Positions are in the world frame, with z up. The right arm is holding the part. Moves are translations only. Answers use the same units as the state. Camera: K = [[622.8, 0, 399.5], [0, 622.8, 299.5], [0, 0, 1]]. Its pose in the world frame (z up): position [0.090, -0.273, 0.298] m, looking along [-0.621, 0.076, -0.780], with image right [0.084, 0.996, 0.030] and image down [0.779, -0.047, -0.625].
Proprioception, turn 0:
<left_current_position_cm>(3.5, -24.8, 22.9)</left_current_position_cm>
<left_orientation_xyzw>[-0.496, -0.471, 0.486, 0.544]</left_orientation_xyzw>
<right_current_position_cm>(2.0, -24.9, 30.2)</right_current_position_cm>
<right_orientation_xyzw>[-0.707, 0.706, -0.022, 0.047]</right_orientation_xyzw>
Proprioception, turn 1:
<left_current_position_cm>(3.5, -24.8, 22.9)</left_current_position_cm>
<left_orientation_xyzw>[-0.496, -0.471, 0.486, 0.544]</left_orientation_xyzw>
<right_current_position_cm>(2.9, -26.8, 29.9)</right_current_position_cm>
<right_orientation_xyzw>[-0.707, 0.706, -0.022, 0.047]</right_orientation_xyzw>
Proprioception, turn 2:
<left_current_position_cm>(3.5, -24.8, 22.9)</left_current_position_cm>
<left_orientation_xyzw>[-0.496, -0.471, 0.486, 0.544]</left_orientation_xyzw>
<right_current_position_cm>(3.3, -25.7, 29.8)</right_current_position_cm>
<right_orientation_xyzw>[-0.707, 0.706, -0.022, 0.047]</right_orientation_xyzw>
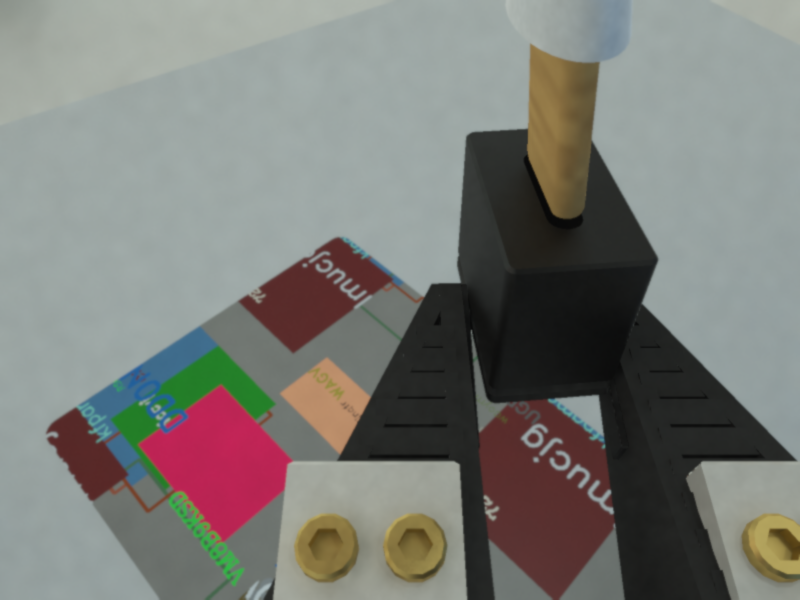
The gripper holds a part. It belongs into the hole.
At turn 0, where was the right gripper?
(2.0, -24.9, 30.2)
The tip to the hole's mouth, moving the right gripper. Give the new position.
(3.3, -25.7, 29.7)
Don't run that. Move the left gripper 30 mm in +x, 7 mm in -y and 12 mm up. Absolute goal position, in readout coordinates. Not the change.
(6.5, -25.5, 24.1)
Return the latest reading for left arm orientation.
[-0.496, -0.471, 0.486, 0.544]
